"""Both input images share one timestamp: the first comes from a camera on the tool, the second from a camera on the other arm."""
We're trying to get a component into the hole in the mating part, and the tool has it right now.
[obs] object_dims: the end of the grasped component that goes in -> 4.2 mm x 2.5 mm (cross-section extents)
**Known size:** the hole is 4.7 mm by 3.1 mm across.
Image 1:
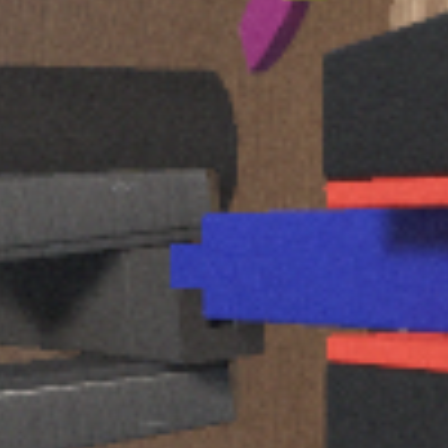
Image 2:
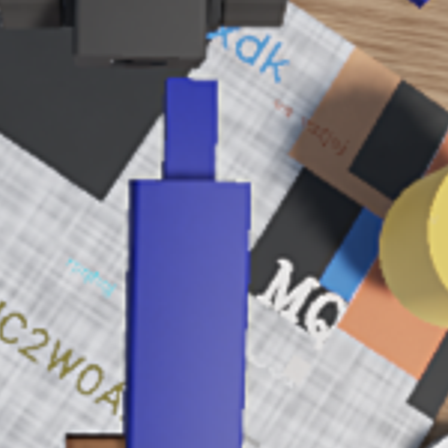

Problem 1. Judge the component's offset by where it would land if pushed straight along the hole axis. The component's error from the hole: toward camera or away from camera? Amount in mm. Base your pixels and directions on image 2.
Toward camera, 5.0 mm.
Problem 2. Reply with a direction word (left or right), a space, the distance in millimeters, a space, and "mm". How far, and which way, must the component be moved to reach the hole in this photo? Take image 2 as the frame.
left 4.5 mm
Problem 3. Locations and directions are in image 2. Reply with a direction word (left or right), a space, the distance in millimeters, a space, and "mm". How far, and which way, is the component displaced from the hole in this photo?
right 4.5 mm
